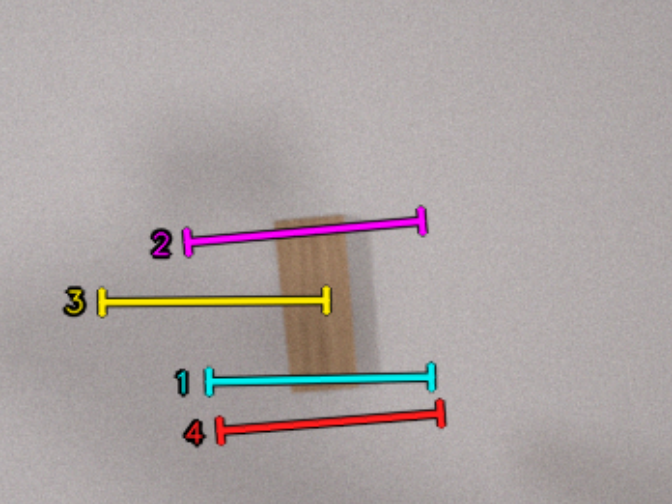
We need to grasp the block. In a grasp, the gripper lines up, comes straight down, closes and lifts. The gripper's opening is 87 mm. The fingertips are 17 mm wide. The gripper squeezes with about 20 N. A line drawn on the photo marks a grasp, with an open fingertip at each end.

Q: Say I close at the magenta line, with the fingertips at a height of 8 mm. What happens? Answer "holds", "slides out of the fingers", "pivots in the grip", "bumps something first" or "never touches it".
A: holds
